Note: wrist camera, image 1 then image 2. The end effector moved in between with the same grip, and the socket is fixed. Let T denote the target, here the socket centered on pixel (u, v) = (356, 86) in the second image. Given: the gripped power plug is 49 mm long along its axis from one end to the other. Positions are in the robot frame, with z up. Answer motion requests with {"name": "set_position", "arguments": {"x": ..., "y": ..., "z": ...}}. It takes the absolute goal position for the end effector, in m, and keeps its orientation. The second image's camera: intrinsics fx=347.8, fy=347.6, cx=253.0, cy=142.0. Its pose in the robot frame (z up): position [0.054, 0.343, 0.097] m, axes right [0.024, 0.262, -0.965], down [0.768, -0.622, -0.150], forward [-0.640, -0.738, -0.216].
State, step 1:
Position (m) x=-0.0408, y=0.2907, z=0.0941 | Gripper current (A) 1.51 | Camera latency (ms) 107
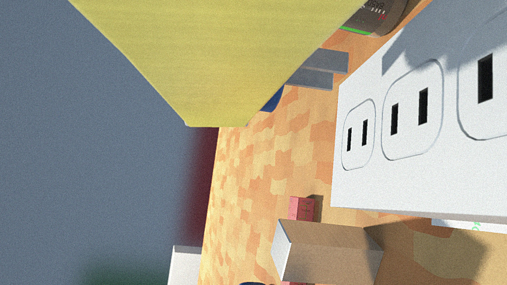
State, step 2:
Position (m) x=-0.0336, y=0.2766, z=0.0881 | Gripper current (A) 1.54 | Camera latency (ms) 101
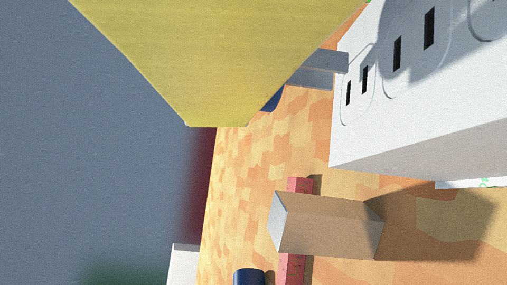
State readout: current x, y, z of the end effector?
x=-0.0336, y=0.2766, z=0.0881
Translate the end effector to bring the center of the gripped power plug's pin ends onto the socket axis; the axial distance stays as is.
{"name": "set_position", "arguments": {"x": -0.0328, "y": 0.2731, "z": 0.0878}}
